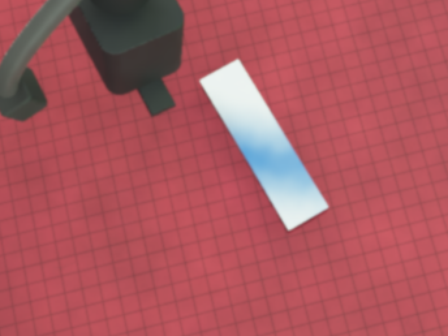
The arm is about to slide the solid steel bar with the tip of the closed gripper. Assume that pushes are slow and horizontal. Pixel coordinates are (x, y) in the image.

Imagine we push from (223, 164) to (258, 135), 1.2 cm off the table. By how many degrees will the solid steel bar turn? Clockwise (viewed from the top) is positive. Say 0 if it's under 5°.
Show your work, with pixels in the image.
In the image, it goes mostly right.
The center of mass is at (262, 145).
The push's line passes above the center of mass.
Pushing right, above the center of mass, turns it clockwise.
Answer: 15
